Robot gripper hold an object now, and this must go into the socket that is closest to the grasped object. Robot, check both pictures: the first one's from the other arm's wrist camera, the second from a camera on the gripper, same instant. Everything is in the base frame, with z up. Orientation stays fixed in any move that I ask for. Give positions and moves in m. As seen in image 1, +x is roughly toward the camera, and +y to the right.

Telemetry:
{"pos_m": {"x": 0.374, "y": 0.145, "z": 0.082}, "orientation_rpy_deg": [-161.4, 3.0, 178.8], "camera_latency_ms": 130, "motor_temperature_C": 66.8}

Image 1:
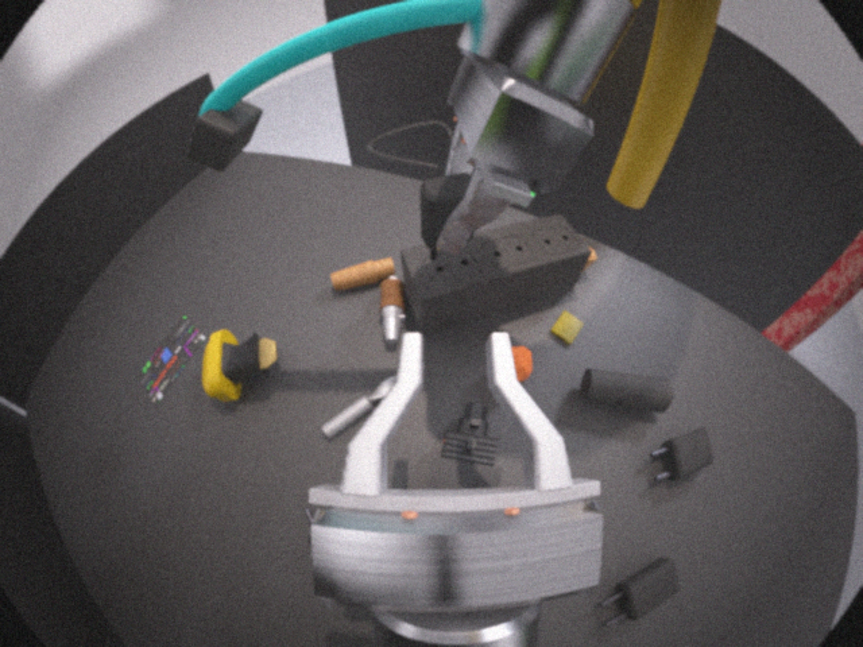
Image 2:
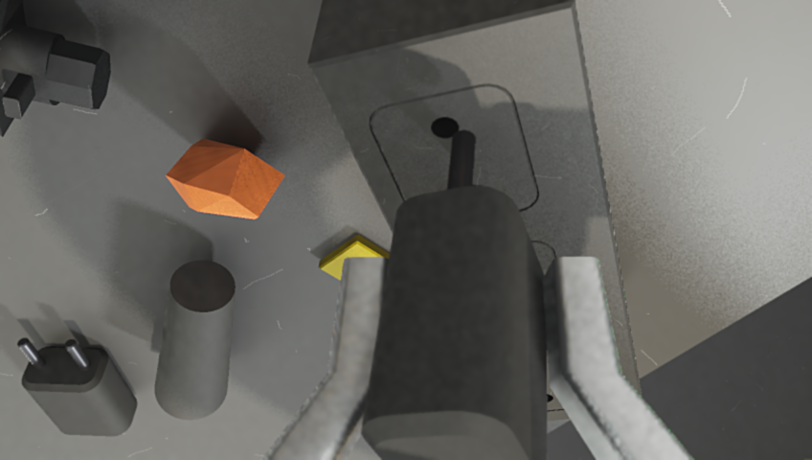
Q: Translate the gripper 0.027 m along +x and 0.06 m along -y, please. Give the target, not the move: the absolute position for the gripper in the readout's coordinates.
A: {"x": 0.401, "y": 0.085, "z": 0.082}
